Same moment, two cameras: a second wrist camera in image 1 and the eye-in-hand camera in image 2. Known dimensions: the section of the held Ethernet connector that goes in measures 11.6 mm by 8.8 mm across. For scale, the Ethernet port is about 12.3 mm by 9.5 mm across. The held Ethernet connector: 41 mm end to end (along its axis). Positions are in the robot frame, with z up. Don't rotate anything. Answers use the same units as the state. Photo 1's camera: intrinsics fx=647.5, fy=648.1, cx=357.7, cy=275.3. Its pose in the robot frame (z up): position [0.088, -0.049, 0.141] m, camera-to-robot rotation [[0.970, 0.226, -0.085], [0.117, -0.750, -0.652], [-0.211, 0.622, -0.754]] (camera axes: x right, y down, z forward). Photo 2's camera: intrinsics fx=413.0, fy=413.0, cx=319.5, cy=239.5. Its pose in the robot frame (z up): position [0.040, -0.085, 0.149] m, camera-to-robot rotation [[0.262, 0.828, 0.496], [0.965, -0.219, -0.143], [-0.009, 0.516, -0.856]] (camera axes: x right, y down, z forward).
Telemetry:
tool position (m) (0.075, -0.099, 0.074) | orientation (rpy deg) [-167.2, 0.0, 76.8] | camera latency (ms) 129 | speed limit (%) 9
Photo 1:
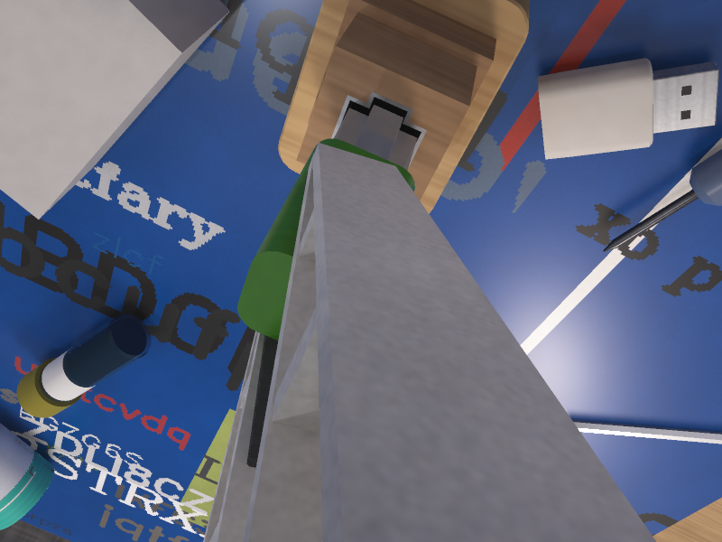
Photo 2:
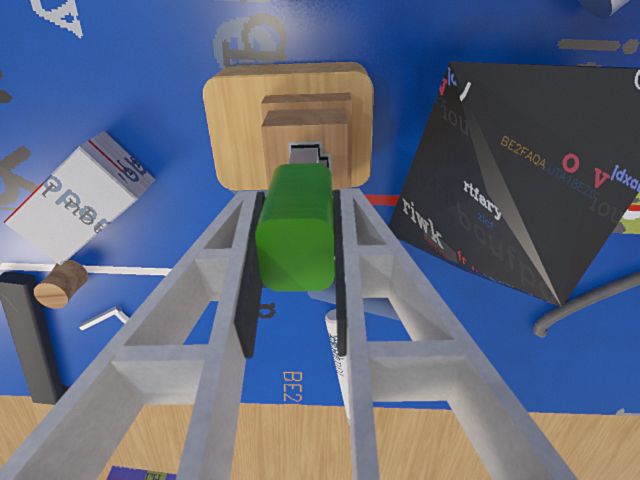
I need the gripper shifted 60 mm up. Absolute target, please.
(0.075, -0.099, 0.134)
